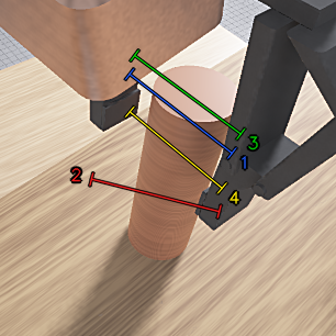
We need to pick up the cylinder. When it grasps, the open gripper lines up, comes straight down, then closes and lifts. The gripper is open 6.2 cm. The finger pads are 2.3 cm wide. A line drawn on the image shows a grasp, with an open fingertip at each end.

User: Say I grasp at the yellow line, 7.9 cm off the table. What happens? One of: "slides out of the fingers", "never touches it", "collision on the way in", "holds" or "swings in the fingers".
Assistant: holds
